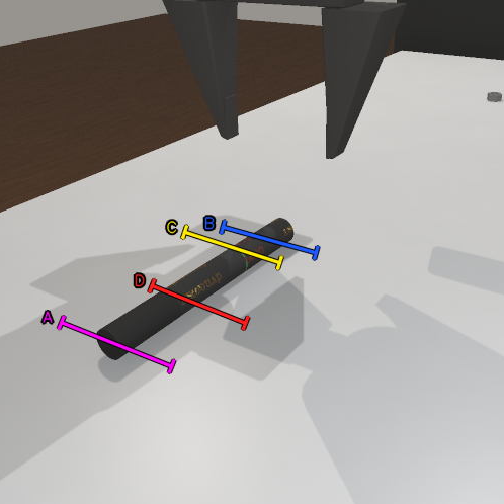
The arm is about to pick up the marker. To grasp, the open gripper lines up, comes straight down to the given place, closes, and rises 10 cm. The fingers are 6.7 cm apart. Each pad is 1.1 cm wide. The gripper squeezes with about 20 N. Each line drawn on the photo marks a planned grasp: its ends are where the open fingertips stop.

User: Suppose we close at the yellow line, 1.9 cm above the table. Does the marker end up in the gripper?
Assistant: No
